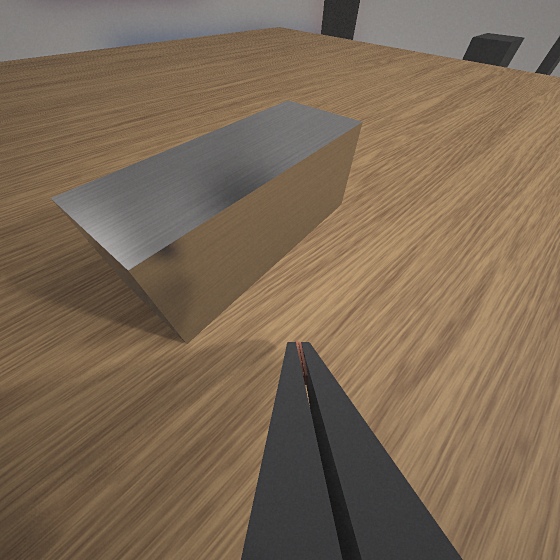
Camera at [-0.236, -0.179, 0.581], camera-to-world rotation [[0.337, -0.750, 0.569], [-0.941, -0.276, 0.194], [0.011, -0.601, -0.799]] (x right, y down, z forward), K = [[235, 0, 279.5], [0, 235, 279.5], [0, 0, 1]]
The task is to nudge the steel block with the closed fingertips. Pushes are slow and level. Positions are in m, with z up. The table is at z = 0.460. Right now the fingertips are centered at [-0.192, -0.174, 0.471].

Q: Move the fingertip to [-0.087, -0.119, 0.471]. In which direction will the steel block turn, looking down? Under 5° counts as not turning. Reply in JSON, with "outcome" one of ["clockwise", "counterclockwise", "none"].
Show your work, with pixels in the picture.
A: The push goes from [298, 345] to [270, 200].
In the picture, it goes mostly up.
The center of mass is at [245, 202]. Projected to the push's height, it's at [248, 226].
The push's line passes right of the center of mass.
Pushing up, right of the center of mass, turns it counterclockwise.
Answer: {"outcome": "counterclockwise"}

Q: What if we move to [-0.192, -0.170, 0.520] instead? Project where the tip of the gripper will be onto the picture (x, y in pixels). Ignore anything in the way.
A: [297, 283]
